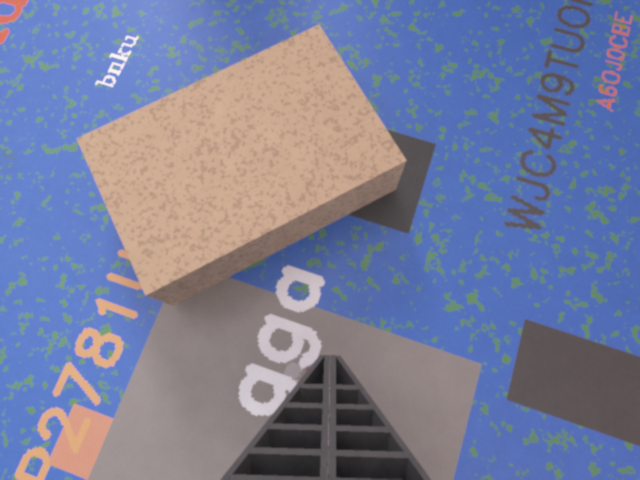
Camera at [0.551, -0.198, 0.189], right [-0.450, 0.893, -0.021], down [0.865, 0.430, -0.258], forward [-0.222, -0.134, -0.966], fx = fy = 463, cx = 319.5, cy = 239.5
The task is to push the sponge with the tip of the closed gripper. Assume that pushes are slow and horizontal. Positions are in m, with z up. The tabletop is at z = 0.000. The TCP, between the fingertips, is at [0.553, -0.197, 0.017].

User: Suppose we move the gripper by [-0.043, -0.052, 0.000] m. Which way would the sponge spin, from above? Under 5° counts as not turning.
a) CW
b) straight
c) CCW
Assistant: b

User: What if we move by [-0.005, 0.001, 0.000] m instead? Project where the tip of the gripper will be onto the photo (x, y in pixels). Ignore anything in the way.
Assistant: [338, 355]
